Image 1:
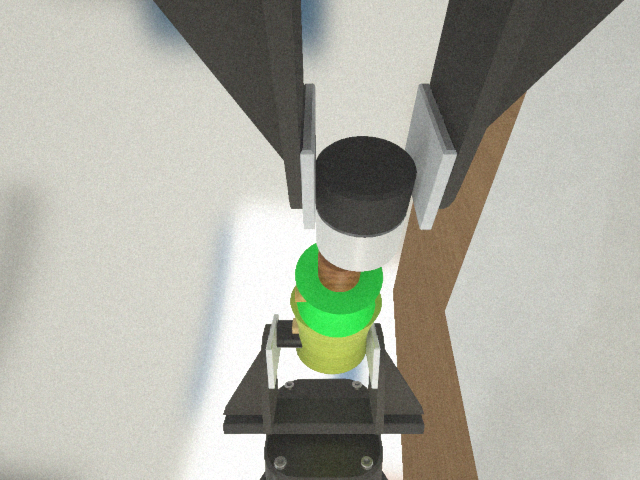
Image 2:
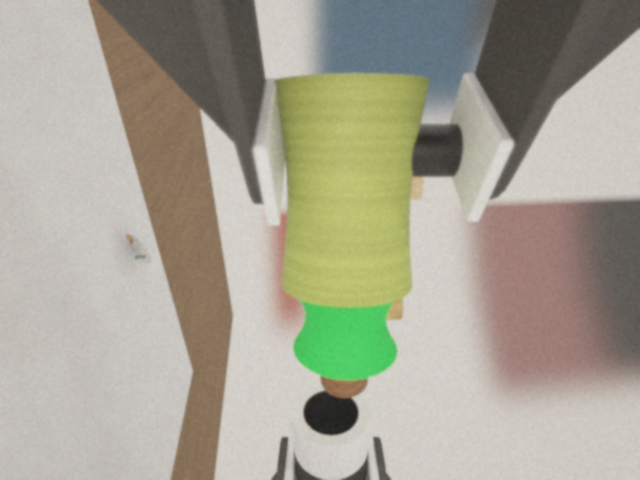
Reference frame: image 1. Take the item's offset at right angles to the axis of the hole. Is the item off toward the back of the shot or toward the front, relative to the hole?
Toward the back
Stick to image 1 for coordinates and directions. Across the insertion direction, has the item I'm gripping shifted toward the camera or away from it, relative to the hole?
It has shifted away from the camera.
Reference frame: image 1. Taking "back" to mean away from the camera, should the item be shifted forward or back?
forward
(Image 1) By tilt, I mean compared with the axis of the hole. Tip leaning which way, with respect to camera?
Toward the camera.
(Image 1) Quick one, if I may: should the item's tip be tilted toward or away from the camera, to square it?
Away
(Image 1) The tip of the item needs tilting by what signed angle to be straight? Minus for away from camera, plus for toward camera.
-4°
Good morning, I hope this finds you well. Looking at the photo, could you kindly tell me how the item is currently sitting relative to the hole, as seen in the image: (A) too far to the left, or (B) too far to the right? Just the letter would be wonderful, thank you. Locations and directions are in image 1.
A
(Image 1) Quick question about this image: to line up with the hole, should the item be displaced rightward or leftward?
It should be displaced rightward.
